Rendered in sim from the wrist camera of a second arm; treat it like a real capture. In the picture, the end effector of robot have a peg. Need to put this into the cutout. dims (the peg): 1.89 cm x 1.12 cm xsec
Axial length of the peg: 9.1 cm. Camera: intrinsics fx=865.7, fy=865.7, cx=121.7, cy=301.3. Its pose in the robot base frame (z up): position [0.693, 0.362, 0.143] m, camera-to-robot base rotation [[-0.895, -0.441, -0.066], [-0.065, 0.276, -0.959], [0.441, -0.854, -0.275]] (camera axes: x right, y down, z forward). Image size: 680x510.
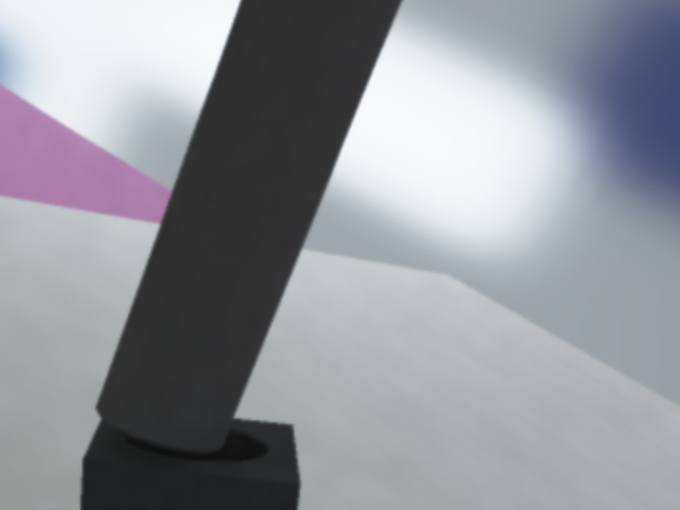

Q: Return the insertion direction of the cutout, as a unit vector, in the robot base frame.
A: [-0.39, 0.04, -0.92]
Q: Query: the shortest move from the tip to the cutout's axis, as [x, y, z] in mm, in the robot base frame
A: [-5.2, -3.8, 2.0]
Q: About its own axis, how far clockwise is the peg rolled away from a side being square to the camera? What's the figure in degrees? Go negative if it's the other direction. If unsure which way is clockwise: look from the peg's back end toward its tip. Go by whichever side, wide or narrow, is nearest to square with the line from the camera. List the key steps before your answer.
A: Across its tip, its midline runs from (100, 415) to (212, 447)
Square to the camera, that would run from (101, 410) to (213, 453)
So it's rolled about 14° counterclockwise
So: -14
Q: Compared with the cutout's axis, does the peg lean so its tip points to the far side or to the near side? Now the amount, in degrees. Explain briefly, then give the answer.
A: If it were straight, the peg would be seen about 68° from end-on
It's seen about 67° from end-on
Its back end leans 68 - 67 = 1° to the near side, so its tip points to the far side
So: far side, 1°
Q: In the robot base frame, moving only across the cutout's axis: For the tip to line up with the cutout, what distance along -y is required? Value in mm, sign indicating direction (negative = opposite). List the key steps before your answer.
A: Move right ≈ 5.5 mm, along [-0.92, 0.03, 0.39]
Move to the far side ≈ 3.9 mm, along [-0.04, -1.00, -0.03]
y: 5.5 × 0.03 + 3.9 × -1.0 = -3.7 mm
So: 3.7
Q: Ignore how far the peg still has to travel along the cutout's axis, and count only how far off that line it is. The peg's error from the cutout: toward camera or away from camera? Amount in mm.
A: Toward camera, 3.9 mm.
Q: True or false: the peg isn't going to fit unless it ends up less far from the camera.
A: False
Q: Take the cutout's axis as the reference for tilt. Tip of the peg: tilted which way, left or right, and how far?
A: 15° to the left
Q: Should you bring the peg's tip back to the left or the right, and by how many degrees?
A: The right, 15°
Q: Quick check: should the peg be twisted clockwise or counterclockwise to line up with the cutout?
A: clockwise
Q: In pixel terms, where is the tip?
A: (157, 431)
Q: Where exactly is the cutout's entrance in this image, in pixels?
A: (194, 440)
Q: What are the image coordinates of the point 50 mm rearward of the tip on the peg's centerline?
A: (288, 84)
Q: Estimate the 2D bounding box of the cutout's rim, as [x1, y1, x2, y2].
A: [123, 422, 266, 460]
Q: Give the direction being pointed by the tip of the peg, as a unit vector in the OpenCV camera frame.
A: [-0.32, 0.91, 0.27]
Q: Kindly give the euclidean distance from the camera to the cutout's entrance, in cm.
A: 12.8 cm
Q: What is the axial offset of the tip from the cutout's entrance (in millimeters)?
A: 2.4 mm
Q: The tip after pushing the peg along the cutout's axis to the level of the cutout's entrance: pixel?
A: (155, 447)
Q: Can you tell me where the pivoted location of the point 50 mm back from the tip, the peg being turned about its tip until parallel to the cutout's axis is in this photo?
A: (184, 63)
